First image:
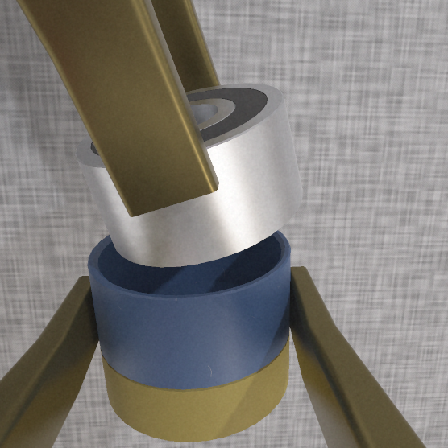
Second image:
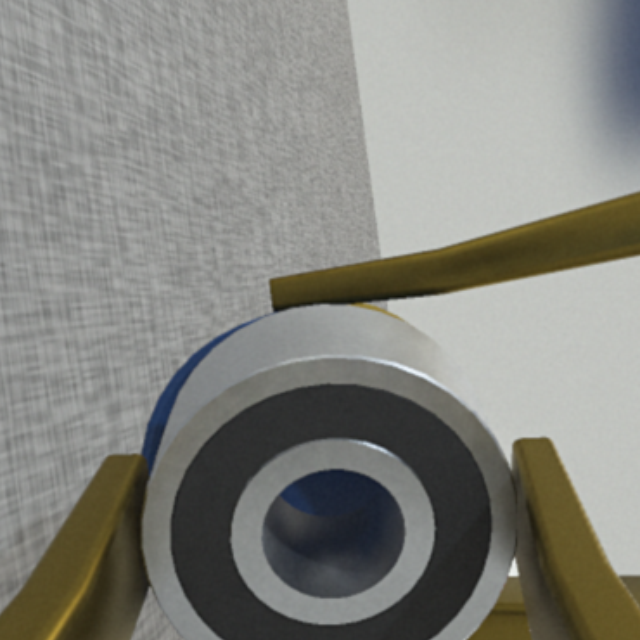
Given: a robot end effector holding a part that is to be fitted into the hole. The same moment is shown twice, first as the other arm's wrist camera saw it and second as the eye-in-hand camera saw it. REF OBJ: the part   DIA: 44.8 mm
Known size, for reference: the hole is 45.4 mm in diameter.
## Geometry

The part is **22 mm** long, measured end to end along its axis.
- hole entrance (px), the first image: x=190, y=247
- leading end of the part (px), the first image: x=207, y=208
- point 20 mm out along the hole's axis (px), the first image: x=185, y=170
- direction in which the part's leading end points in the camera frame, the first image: [0.23, 0.85, 0.47]
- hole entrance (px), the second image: x=304, y=478
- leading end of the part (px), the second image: x=328, y=460
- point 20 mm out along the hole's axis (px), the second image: x=282, y=512
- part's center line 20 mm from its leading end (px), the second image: x=333, y=527
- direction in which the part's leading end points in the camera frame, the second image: [-0.12, -0.28, 0.95]
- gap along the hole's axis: 12.3 mm
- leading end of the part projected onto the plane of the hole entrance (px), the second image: x=338, y=443
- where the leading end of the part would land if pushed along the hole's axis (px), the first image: x=209, y=256

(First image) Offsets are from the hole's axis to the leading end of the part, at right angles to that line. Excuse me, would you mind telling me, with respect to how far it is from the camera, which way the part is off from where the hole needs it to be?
Too near the camera

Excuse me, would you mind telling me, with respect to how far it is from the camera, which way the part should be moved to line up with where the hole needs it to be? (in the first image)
Farther from the camera

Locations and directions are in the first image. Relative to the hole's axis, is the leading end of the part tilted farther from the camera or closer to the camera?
farther

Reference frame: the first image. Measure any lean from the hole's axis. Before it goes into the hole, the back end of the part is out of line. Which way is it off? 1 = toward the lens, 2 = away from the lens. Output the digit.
1

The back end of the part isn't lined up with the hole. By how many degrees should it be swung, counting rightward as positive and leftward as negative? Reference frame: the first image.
+12.8°

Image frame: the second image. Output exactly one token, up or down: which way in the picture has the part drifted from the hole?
up

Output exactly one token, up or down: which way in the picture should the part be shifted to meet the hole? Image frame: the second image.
down
